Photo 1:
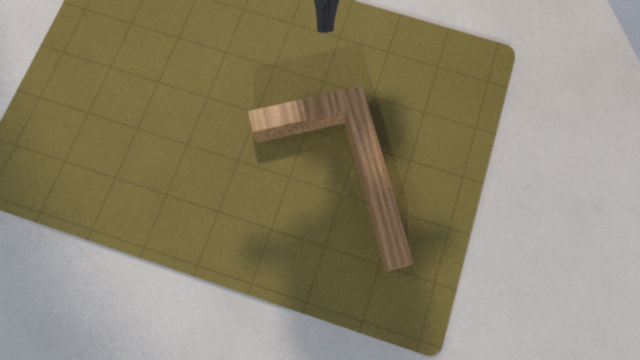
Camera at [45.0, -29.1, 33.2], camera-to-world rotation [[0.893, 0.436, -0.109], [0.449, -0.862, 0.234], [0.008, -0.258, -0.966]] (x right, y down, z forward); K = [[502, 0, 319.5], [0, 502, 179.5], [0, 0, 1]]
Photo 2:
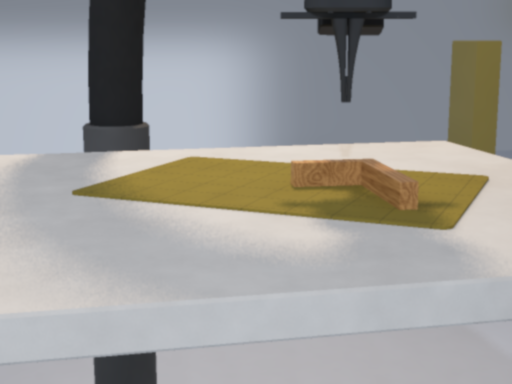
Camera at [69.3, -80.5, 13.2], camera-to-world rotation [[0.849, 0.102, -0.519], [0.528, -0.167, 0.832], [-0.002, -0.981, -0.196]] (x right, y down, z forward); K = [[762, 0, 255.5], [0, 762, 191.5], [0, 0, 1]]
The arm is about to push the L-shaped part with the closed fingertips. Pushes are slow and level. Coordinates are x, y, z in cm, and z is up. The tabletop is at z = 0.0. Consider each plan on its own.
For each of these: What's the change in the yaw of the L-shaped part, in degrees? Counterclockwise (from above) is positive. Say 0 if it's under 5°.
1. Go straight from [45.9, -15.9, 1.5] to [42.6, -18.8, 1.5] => 0
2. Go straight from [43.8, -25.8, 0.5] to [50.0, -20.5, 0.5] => 29
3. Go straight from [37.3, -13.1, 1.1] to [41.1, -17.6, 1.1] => 0
